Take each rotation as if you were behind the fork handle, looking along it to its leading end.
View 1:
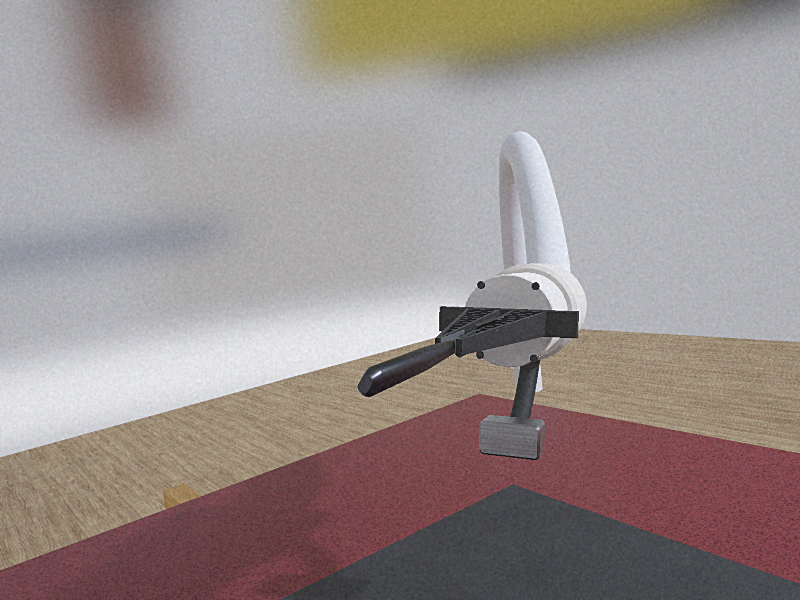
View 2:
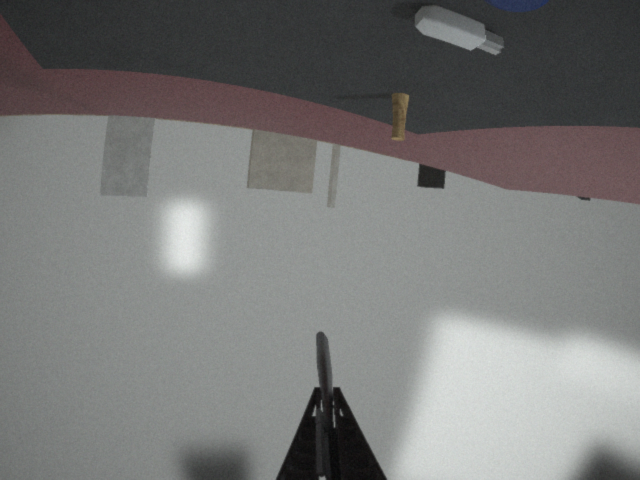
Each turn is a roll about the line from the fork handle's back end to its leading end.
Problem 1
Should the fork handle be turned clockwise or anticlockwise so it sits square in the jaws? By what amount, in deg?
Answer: 30.0° clockwise
